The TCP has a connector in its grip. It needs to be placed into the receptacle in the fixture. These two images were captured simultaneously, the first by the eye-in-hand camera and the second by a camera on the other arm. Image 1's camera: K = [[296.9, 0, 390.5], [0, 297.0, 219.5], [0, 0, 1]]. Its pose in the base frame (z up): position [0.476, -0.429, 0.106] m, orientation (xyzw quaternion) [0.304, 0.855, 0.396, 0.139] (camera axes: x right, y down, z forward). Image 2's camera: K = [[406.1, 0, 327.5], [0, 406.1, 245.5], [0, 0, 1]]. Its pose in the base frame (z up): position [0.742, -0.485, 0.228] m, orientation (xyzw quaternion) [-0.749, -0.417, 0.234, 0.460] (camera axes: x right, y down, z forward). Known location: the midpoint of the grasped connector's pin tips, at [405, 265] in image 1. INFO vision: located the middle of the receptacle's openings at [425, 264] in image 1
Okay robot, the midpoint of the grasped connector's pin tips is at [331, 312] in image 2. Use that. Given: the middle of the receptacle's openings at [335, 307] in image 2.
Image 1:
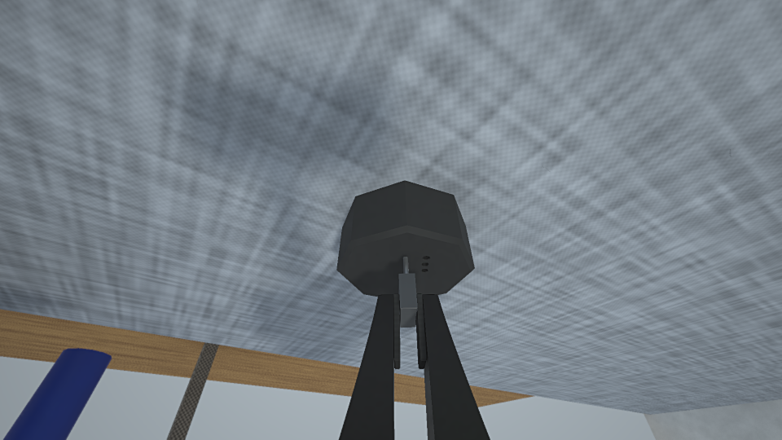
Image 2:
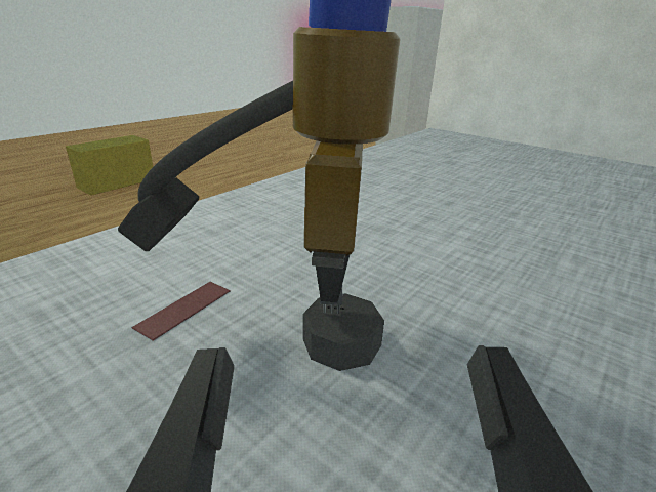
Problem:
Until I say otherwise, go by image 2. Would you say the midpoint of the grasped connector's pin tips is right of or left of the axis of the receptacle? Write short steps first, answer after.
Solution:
Tip at [331, 312], receptacle at [335, 307]
Gap along the axis ≈ 1.8 mm
Pushed straight in, it lands at [331, 314]
Its miss has a component of 4.3 px left
Scale that way ≈ 1.3 px/mm
Offset = 4.3 / 1.3 = 3.3 mm
Answer: Left
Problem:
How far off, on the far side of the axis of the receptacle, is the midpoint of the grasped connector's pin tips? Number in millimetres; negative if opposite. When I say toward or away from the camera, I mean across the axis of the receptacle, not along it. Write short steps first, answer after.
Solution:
Image 2: tip at [331, 312], receptacle at [335, 307]
Image 1: tip at [405, 265], receptacle at [425, 264]
Let g be the gap along the axis, d the offset away from image 2's camera, and s the offset to the right in image 2
s ≈ -3.3 mm
In image 2 it looks -3.7 mm out along the axis: 0.8 g + 0.59 d = -3.7
In image 1 it looks -8.3 mm across the axis (right is positive): 1.0 d - 0.07 s = -8.3
Solving: g = 1.7 mm, d = -8.5 mm
Answer: -8.5
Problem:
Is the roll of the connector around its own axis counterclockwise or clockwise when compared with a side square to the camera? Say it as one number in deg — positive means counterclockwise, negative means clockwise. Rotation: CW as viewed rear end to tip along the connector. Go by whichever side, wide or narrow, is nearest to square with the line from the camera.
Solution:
-5
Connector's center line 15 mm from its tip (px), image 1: [407, 297]
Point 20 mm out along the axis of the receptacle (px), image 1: [429, 309]
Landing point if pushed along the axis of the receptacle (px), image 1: [405, 261]
